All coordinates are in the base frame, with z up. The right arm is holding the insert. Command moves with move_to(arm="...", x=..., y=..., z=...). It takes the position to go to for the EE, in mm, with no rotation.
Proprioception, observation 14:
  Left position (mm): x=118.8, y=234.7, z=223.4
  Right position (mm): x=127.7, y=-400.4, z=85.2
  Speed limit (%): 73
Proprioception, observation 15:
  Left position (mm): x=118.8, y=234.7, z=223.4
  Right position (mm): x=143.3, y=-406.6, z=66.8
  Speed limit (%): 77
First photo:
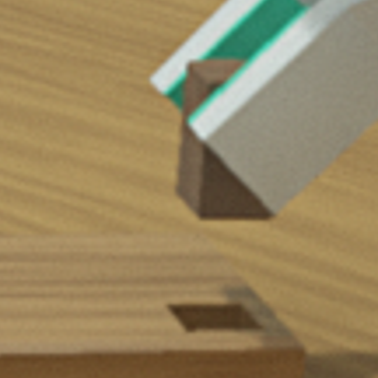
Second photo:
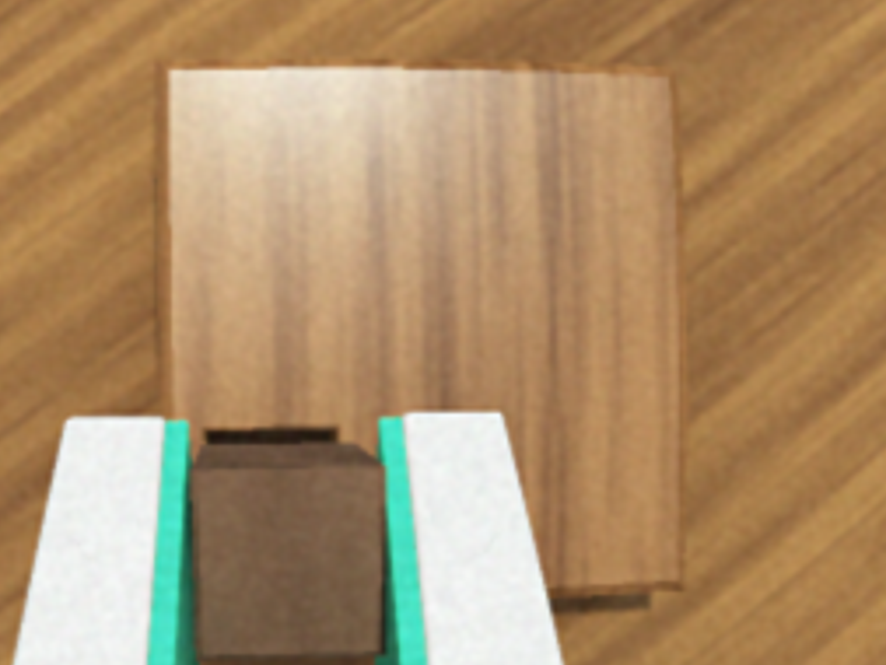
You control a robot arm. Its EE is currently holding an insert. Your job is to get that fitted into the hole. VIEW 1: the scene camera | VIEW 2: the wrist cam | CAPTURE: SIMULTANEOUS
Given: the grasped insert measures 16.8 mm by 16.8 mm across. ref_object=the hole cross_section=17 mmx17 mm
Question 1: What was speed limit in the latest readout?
77%
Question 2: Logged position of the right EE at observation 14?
x=127.7, y=-400.4, z=85.2
